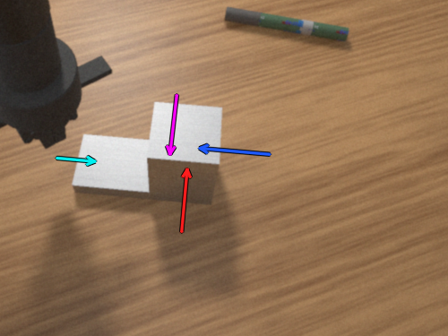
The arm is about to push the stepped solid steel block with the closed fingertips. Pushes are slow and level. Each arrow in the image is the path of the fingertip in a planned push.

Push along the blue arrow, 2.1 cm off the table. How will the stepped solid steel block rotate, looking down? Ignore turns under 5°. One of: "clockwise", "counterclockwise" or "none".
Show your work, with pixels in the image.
The push goes from (269, 154) to (200, 148).
In the image, it goes mostly left.
The center of mass is at (170, 157). Projected to the push's height, it's at (169, 163).
The push's line passes above the center of mass.
Pushing left, above the center of mass, turns it counterclockwise.
Answer: counterclockwise
